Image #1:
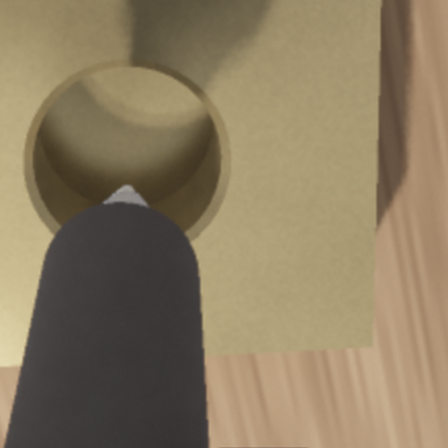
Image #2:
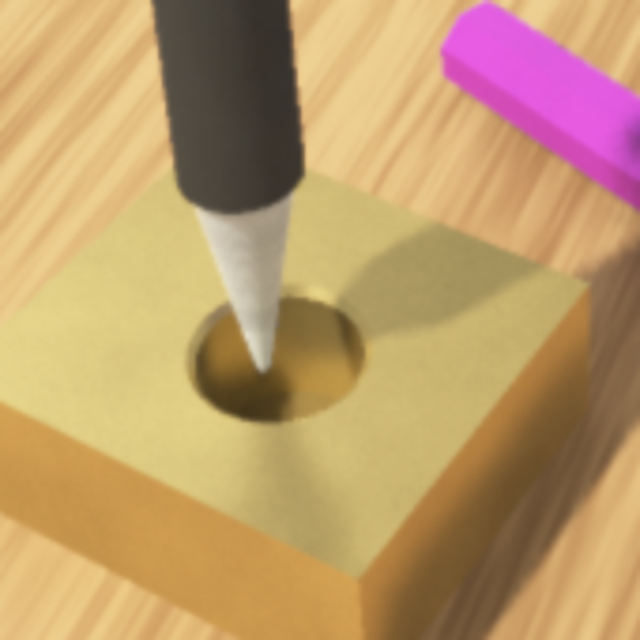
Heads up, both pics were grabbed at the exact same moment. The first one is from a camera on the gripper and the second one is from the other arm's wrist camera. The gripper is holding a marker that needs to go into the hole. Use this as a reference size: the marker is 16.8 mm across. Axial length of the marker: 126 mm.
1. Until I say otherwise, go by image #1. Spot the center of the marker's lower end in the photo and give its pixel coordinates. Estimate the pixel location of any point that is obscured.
(127, 191)
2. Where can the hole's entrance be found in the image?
(127, 164)
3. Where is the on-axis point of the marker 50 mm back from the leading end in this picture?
(116, 329)
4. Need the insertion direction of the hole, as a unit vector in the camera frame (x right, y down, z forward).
[0.01, -0.48, 0.87]
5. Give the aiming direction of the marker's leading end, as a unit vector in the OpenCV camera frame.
[0.04, -0.47, 0.88]
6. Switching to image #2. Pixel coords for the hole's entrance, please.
(279, 351)
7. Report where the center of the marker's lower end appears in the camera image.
(263, 366)
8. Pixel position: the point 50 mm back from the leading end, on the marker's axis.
(229, 75)
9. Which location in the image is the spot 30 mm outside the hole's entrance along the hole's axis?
(262, 188)
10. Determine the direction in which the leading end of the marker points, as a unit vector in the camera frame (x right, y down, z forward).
[0.02, 0.86, 0.50]
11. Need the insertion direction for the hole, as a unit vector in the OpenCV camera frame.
[0.01, 0.85, 0.53]
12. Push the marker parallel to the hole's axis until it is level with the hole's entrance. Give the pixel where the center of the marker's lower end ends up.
(263, 367)
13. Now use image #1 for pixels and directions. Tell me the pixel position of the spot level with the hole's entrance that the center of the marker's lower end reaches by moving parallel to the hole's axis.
(127, 191)
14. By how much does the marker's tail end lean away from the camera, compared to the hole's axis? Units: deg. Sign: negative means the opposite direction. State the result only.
-1
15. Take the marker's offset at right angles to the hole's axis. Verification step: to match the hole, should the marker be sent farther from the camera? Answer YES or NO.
NO
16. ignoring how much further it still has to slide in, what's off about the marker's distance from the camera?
it's too far
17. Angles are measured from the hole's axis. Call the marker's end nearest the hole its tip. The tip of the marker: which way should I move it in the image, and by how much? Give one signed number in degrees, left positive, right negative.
2°
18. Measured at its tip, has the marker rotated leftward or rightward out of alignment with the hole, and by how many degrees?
Rightward, 2°
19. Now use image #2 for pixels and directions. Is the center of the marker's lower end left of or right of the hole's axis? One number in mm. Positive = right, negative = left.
-2
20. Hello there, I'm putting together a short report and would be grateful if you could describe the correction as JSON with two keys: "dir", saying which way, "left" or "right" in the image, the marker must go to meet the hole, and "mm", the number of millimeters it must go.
{"dir": "right", "mm": 2}
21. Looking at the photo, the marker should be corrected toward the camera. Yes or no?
No
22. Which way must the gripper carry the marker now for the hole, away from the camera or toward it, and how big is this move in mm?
Away from the camera, 2 mm.
